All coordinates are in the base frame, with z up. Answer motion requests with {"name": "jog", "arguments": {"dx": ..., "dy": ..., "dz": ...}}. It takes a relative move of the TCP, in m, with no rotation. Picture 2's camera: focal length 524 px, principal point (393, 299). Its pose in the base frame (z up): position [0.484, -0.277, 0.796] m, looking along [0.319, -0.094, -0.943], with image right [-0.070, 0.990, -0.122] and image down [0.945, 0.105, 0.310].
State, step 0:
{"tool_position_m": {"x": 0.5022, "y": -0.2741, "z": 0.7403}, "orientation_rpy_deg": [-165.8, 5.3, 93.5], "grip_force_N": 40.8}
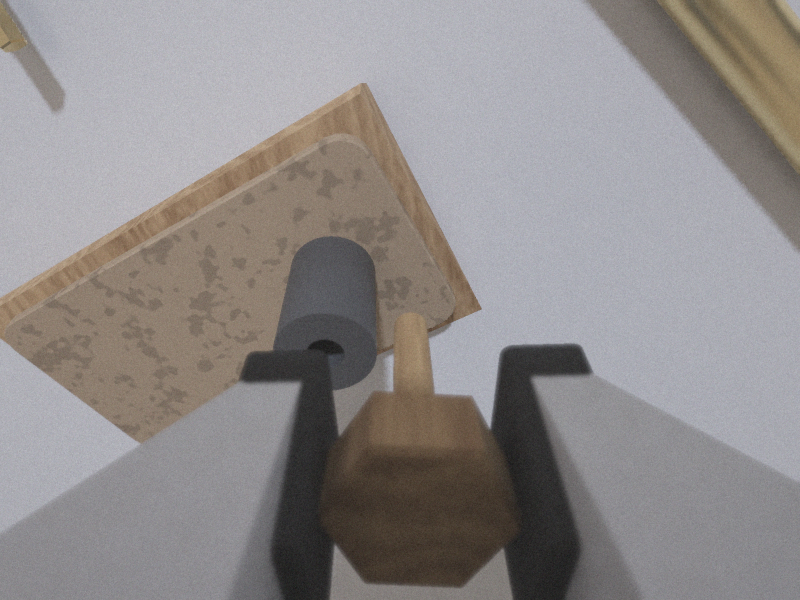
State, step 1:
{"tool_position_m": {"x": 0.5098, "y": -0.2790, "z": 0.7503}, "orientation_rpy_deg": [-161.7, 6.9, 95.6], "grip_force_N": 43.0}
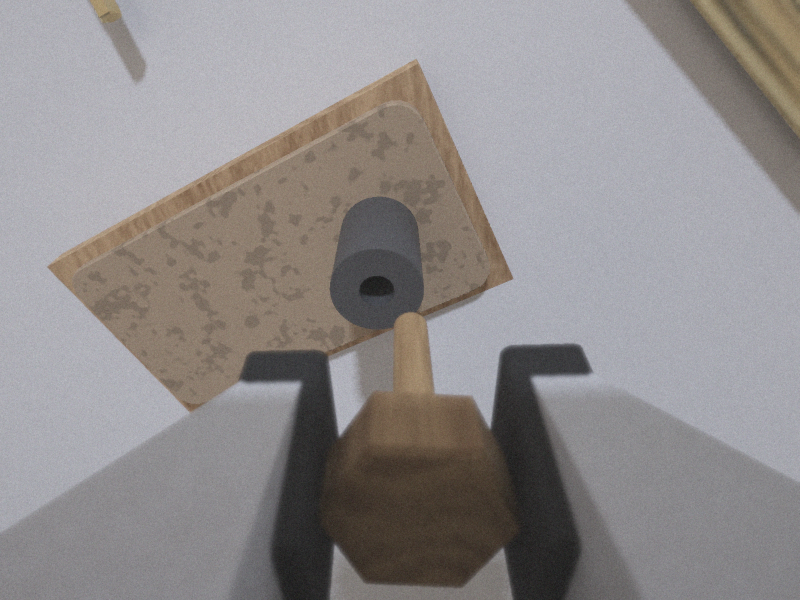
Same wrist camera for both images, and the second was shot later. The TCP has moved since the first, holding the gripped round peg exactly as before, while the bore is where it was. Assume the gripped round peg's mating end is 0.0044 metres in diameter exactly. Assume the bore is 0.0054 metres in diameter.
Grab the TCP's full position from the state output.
{"x": 0.5098, "y": -0.2790, "z": 0.7503}
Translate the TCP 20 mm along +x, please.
{"name": "jog", "arguments": {"dx": 0.0200, "dy": 0.0000, "dz": 0.0000}}
